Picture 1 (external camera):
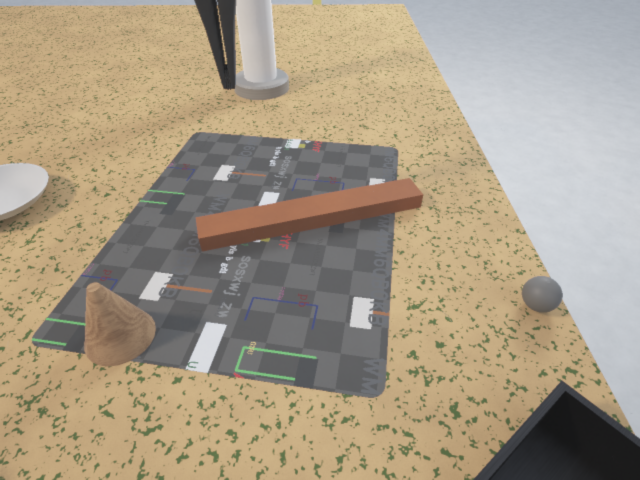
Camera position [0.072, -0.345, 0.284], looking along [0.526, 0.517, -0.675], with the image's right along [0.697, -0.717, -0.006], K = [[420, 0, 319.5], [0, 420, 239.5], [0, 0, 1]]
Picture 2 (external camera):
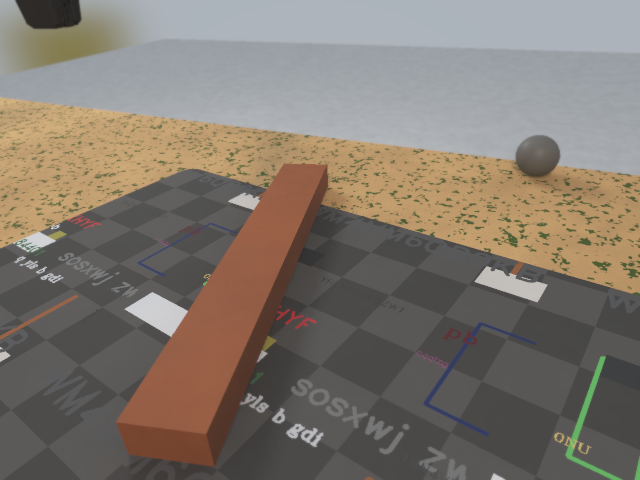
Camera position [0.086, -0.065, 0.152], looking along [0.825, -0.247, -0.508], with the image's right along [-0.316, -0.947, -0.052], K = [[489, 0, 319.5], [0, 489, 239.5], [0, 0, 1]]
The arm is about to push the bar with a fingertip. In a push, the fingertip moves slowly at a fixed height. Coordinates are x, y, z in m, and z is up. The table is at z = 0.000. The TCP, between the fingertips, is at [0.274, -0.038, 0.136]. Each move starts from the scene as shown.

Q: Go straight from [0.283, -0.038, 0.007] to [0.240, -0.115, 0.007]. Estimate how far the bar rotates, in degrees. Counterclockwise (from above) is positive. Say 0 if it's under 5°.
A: 32

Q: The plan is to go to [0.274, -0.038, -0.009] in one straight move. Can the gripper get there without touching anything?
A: No

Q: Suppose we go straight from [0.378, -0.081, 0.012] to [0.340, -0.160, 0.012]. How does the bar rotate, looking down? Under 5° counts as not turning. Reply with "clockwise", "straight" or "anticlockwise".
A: clockwise
